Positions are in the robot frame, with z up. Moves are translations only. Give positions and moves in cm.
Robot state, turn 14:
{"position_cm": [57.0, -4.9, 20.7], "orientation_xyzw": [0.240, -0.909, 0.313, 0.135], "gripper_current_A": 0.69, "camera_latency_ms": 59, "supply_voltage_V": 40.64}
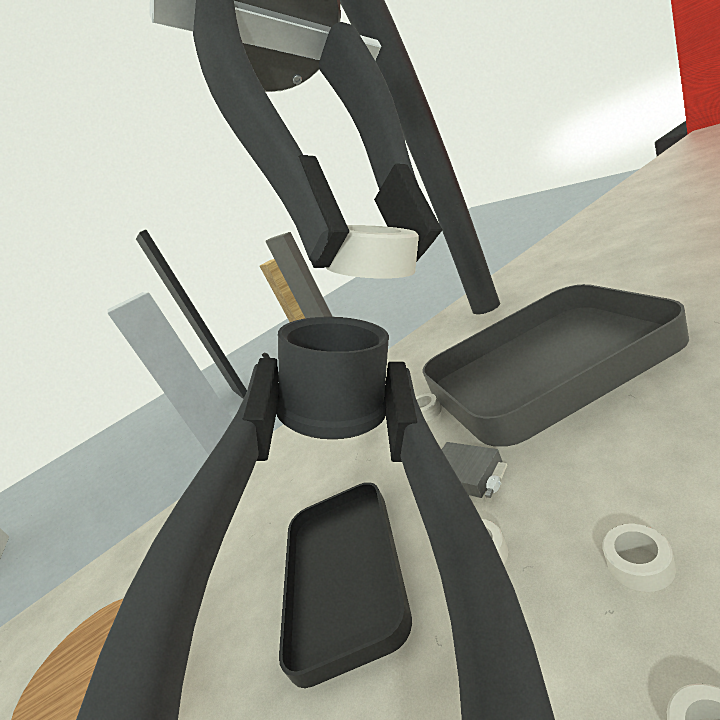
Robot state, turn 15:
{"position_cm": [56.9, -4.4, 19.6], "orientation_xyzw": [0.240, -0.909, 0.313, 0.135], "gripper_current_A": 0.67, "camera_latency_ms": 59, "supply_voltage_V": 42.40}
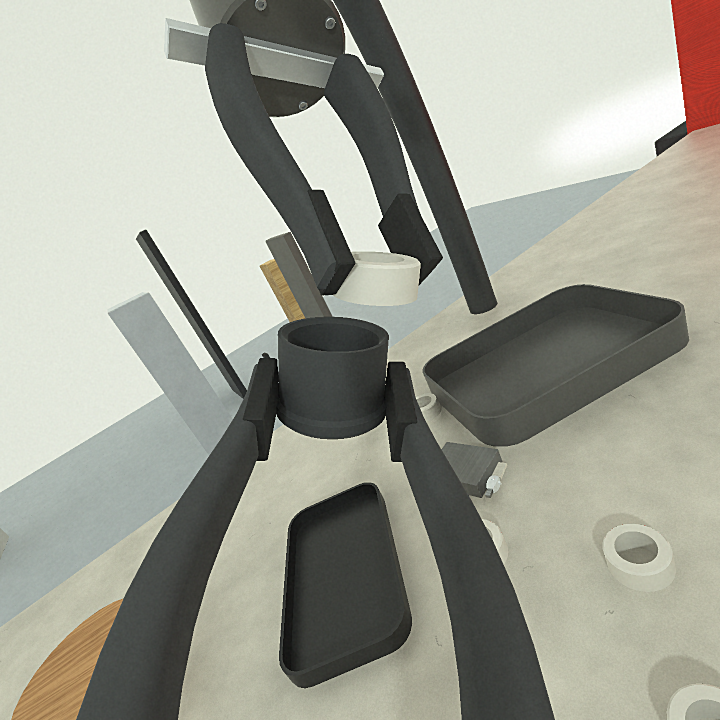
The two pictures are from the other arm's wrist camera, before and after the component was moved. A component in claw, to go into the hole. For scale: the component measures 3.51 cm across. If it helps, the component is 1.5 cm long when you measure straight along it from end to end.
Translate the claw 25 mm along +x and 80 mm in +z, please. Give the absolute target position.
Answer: [59.4, -4.4, 27.6]
